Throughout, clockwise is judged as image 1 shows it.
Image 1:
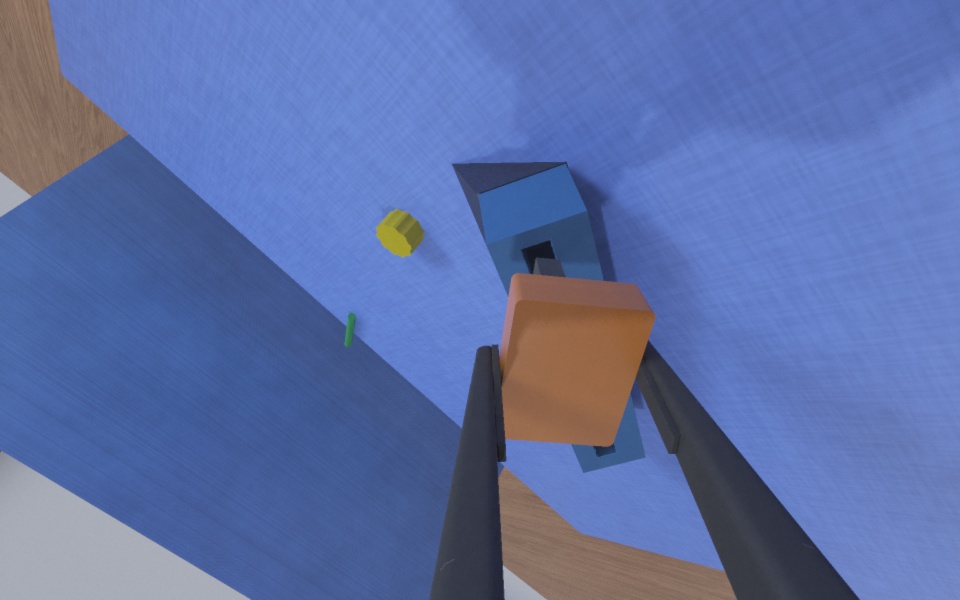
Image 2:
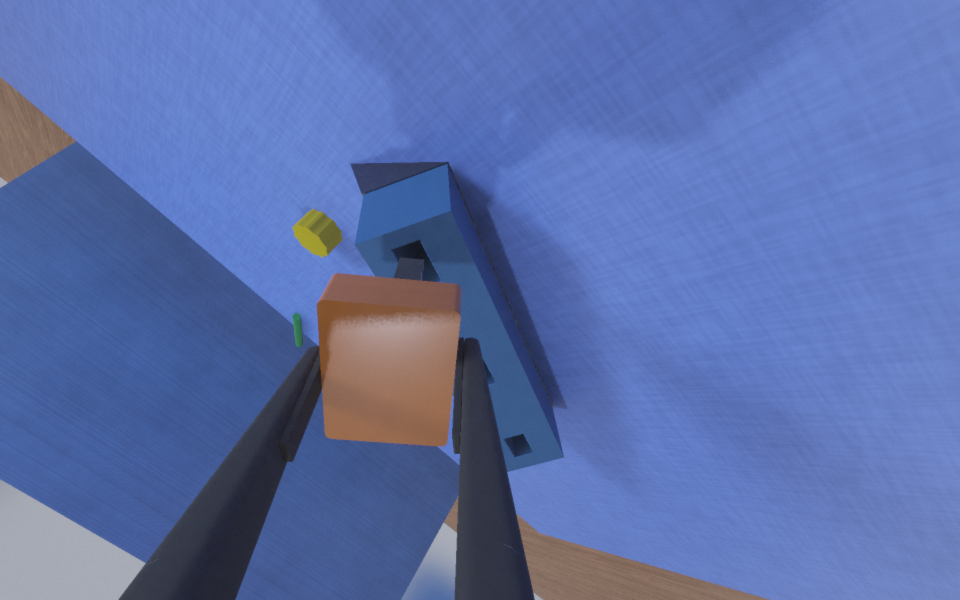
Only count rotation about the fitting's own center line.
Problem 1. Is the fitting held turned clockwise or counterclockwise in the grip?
Clockwise
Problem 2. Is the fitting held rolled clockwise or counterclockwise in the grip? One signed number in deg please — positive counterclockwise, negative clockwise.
-9
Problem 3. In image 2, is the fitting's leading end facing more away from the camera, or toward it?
Away
